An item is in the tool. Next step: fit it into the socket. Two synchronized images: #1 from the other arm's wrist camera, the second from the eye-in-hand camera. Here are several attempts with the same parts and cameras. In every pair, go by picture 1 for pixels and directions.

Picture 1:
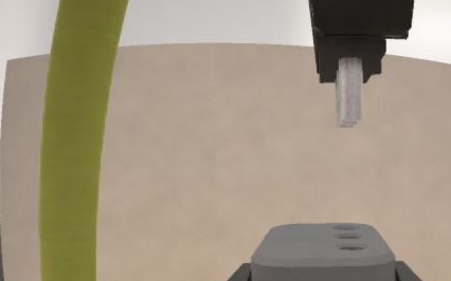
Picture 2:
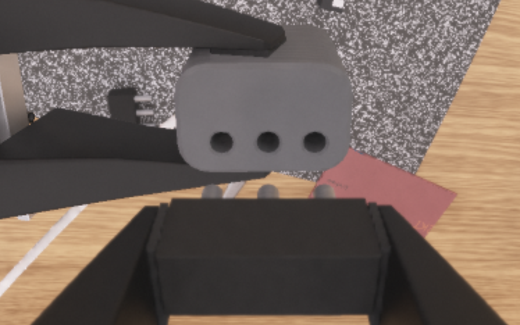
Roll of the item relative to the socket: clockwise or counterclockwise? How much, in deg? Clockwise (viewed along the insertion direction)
0 deg
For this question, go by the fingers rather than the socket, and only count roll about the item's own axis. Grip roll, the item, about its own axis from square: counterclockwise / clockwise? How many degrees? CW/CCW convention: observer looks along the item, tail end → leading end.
0 deg
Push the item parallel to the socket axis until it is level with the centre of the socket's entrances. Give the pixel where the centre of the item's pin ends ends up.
[348, 235]
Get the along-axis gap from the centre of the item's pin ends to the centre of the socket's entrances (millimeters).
26.6

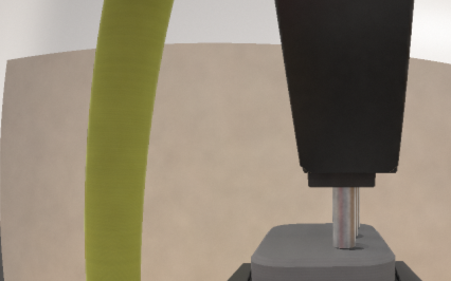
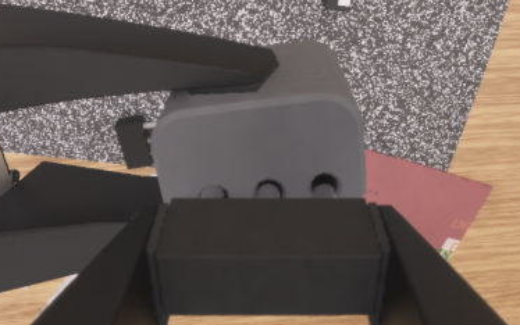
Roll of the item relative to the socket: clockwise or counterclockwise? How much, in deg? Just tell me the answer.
7 deg clockwise
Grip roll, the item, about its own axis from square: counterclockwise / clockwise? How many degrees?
0 deg
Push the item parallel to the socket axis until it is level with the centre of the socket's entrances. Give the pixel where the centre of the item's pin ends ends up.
[347, 236]
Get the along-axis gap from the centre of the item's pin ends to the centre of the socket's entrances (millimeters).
0.2

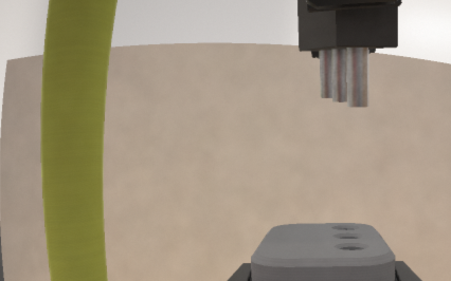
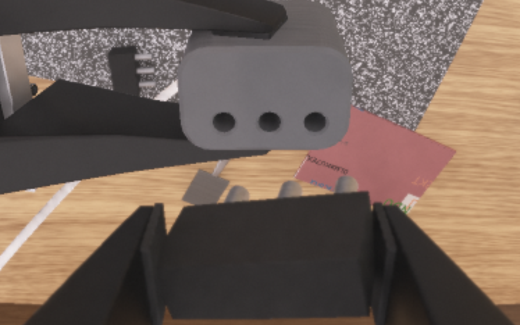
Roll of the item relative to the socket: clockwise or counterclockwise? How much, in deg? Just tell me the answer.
14 deg counterclockwise
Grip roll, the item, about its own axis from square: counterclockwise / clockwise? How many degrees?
14 deg counterclockwise
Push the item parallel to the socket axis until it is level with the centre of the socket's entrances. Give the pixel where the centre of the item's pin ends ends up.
[343, 232]
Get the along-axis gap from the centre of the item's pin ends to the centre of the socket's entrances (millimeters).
32.7

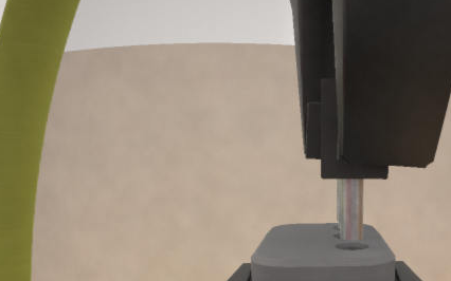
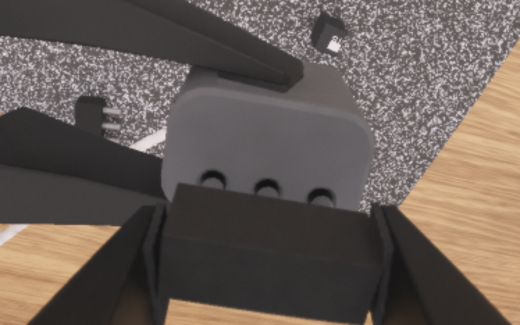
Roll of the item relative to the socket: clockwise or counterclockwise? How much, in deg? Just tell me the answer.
0 deg
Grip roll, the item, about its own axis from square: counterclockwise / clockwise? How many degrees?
11 deg clockwise
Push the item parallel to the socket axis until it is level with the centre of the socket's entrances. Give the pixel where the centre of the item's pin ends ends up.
[348, 235]
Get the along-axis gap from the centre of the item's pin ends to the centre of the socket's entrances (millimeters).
1.8
